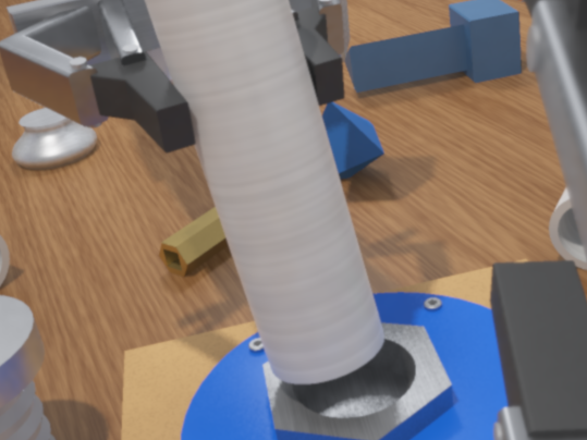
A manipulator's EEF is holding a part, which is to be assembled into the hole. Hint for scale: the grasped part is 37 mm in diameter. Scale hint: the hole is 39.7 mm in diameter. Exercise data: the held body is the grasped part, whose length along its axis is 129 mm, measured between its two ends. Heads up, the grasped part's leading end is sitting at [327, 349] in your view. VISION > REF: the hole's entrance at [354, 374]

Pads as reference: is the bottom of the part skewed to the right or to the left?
right
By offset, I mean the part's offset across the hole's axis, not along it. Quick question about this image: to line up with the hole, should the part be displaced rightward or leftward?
It should be displaced rightward.
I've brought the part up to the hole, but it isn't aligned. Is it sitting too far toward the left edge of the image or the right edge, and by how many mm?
The left edge, 7 mm
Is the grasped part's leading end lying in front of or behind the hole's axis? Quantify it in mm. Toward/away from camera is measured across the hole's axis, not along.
3 mm behind
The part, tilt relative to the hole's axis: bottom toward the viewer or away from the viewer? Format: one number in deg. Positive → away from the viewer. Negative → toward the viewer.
-8
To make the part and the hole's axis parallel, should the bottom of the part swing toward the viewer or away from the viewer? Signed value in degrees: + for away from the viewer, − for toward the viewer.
8
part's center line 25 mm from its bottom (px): [305, 280]
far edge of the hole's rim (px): [347, 337]
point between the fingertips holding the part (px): [256, 104]
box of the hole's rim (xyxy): [292, 336, 415, 417]
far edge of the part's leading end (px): [324, 322]
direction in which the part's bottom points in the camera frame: [0.24, 0.91, 0.34]
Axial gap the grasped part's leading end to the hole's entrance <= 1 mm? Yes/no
no
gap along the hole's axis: 9 mm
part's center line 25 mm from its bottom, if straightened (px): [315, 283]
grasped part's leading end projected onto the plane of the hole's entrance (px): [331, 373]
